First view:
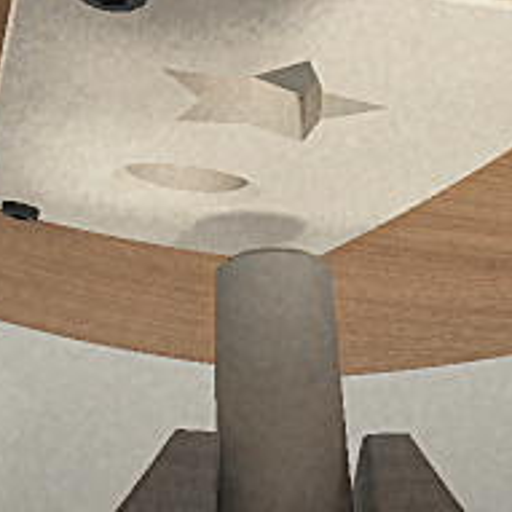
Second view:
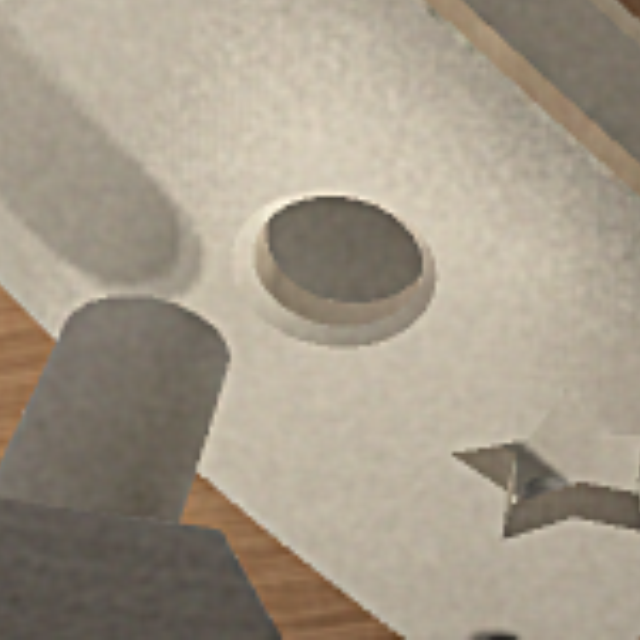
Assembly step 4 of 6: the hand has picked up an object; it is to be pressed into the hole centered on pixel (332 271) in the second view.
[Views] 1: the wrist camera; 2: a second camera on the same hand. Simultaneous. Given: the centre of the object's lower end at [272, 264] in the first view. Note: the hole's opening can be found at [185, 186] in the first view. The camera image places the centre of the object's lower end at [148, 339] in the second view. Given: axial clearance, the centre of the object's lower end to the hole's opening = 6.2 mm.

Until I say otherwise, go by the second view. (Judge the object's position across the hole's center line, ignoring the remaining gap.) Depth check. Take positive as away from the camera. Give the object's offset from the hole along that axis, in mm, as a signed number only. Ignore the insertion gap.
+8.0

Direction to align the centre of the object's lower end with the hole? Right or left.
Right

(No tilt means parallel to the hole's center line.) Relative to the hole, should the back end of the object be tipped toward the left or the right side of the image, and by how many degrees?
Toward the left side, 10.9 degrees

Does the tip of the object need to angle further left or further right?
Further right

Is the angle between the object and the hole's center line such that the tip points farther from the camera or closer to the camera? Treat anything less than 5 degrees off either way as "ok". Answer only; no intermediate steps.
Closer

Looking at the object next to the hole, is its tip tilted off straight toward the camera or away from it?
Its tip is tilted off toward the camera.
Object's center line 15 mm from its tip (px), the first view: [278, 393]
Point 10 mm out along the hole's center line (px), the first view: [174, 277]
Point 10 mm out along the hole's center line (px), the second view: [291, 351]
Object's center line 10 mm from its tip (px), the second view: [110, 439]
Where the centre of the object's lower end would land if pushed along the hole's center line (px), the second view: [180, 294]
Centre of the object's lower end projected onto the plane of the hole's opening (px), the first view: [275, 212]

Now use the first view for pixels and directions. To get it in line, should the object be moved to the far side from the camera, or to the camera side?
To the camera side, 7.4 mm.

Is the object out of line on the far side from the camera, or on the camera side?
On the far side from the camera, 7.4 mm.
